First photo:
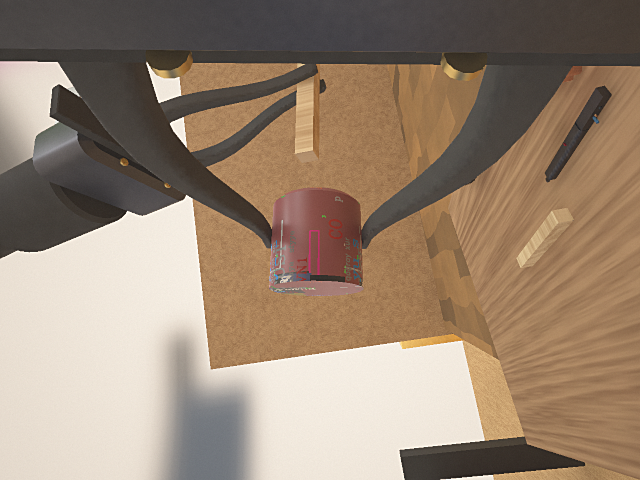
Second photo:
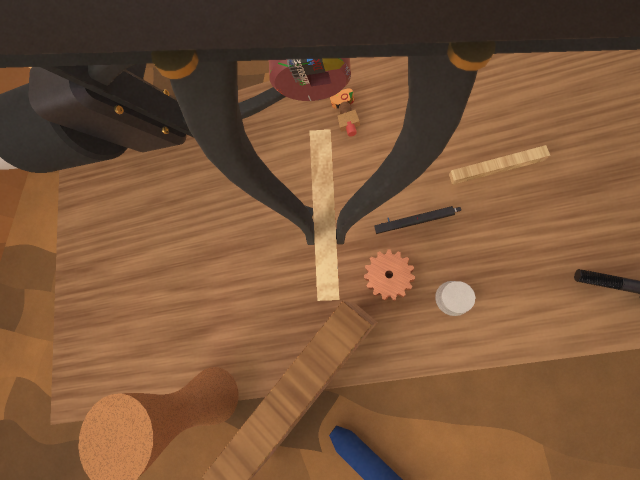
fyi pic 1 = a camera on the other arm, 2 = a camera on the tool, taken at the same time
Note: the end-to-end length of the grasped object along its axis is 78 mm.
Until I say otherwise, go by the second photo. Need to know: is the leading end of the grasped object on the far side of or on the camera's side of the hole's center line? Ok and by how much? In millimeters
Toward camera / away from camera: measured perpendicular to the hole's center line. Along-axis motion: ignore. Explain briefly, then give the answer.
The second photo: tip at (320, 134), hole at (319, 79)
The first photo: tip at (307, 156), hole at (314, 208)
Let g be the gap along the axis, d the offset away from the second photo's camera, and s the offset to the right in the second photo
s ≈ -0.8 mm
In the second photo it looks 23.5 mm out along the axis: 0.87 g + 0.5 d = 23.5
In the first photo it looks -4.0 mm across the axis (right is positive): 0.93 d + 0.37 s = -4.0
Solving: g = 29.3 mm, d = -4.0 mm
Answer: 4.0 mm to the camera's side
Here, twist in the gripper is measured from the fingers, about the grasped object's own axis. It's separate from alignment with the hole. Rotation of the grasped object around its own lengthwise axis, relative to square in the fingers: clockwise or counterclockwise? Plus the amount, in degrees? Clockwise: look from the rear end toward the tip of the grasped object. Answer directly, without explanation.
2° counterclockwise
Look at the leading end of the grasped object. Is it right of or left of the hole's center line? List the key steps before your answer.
Tip at (320, 134), hole at (319, 79)
Gap along the axis ≈ 29.3 mm
Pushed straight in, it lands at (317, 75)
Its miss has a component of 1.6 px left
Scale that way ≈ 2.05 px/mm
Offset = 1.6 / 2.05 = 0.8 mm
Answer: left
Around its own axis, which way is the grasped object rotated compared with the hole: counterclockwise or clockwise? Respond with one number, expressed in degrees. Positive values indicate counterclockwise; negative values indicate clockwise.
-7
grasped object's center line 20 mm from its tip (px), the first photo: (307, 123)
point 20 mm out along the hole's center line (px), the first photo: (314, 172)
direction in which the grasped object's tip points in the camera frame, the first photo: [-0.01, 0.95, -0.30]
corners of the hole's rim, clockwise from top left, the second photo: (306, 75), (328, 71), (331, 83), (311, 86)
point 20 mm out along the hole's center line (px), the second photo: (321, 118)
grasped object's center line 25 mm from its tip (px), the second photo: (323, 185)
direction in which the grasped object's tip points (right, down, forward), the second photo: [-0.05, -1.00, 0.07]
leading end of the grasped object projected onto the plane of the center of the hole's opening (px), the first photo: (306, 209)
